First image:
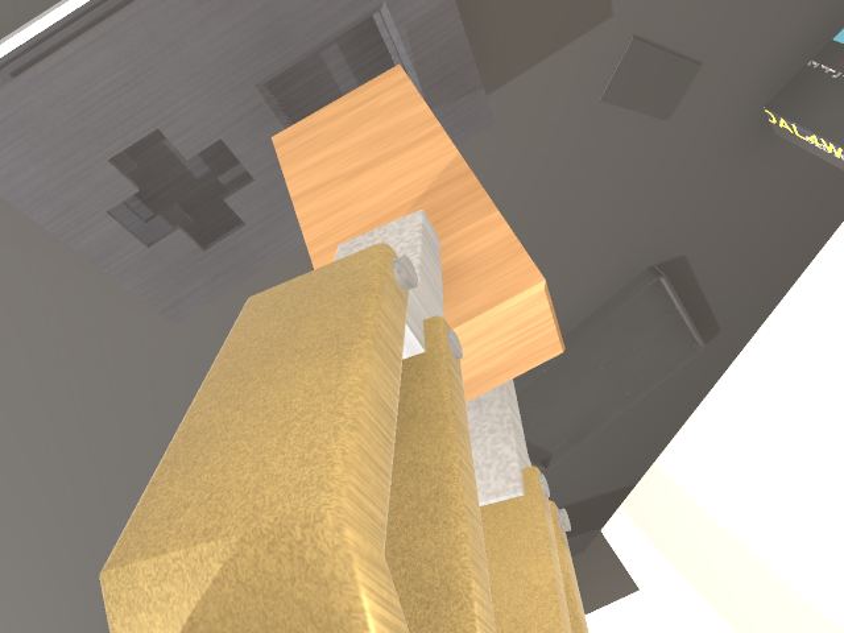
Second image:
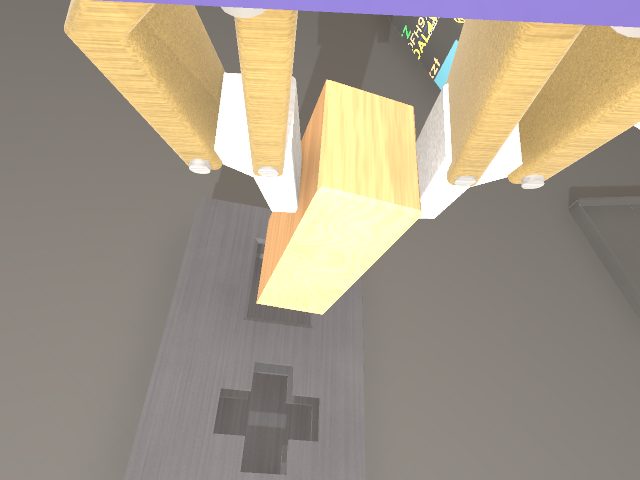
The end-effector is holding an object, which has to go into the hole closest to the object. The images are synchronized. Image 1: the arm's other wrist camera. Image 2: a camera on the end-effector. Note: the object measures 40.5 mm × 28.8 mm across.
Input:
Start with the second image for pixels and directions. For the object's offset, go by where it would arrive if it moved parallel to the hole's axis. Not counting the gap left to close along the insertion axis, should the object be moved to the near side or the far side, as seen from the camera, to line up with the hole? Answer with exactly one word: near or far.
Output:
far

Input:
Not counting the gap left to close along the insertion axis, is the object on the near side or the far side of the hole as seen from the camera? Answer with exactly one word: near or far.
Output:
near

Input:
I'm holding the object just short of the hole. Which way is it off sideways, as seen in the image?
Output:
Right.

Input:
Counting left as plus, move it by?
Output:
2.5 mm

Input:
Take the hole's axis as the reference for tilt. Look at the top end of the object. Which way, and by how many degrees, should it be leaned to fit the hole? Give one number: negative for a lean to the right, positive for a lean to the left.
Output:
+5°

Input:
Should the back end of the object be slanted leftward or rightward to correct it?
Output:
It should be slanted leftward.

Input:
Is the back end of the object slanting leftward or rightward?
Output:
It slants rightward.

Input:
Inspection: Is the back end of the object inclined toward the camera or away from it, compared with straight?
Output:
The back end is inclined 4° toward the camera.
